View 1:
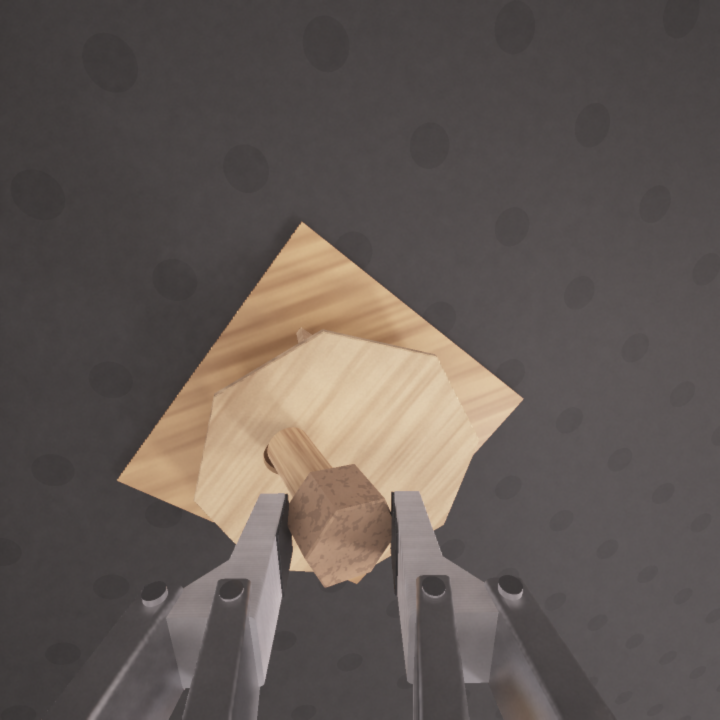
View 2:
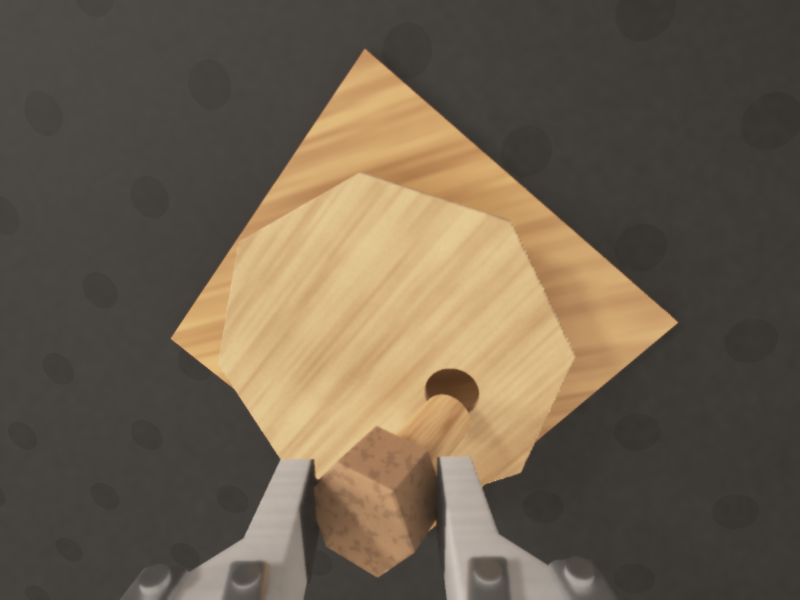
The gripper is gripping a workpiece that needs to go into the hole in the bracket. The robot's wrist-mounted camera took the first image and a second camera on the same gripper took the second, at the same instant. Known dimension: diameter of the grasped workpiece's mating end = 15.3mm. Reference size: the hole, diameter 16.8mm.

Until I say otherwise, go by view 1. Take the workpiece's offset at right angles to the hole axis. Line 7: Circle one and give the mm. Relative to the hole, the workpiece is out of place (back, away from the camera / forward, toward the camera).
Forward, toward the camera, 6.6 mm
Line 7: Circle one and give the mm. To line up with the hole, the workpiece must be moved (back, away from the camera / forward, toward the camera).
Back, away from the camera, 6.6 mm
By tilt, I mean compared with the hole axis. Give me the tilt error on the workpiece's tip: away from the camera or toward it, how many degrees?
Toward the camera, 2°
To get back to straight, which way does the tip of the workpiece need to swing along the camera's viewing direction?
Away from the camera
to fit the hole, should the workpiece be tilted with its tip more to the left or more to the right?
right
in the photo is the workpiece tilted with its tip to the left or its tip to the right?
left
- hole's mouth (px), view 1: (286, 456)
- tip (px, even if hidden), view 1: (286, 443)
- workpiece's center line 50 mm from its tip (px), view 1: (351, 538)
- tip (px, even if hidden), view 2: (449, 414)
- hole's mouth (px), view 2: (451, 393)
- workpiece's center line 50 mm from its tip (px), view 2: (361, 515)
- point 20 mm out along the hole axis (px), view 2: (445, 429)
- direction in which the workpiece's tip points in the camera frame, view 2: [0.47, -0.25, 0.84]
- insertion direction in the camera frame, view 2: [0.18, -0.32, 0.93]
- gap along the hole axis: 1.9 mm
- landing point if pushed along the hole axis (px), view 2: (449, 411)
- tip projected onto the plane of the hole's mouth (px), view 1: (286, 440)
